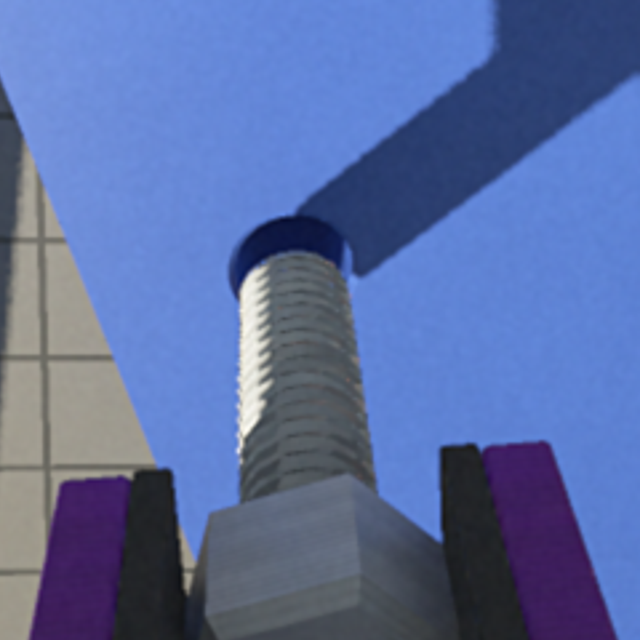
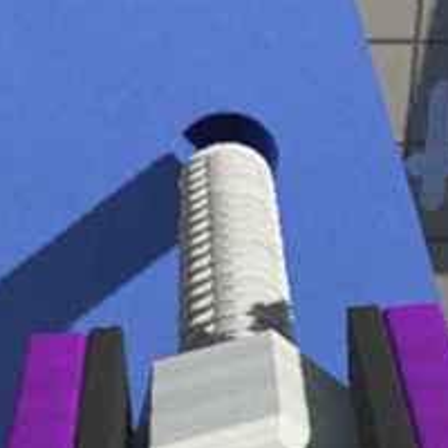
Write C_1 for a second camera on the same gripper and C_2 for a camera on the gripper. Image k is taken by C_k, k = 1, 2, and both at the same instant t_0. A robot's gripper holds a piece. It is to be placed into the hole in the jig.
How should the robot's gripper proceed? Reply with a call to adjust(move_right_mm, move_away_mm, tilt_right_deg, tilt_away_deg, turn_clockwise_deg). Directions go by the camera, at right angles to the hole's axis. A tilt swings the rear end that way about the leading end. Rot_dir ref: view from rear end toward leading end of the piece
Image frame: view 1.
adjust(0.0, 0.0, 0, 0, 0)
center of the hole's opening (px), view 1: (293,270)
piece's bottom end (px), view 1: (295,298)
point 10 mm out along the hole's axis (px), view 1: (300,362)
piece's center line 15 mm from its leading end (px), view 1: (305,457)
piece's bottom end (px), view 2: (225,182)
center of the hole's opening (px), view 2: (223,159)
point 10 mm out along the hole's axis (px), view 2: (228,236)
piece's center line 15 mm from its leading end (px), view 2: (234,316)
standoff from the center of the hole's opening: 0.0032 m
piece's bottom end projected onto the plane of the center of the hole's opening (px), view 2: (224,159)
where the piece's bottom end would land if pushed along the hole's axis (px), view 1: (293,270)

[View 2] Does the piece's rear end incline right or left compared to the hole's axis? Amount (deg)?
0.0°
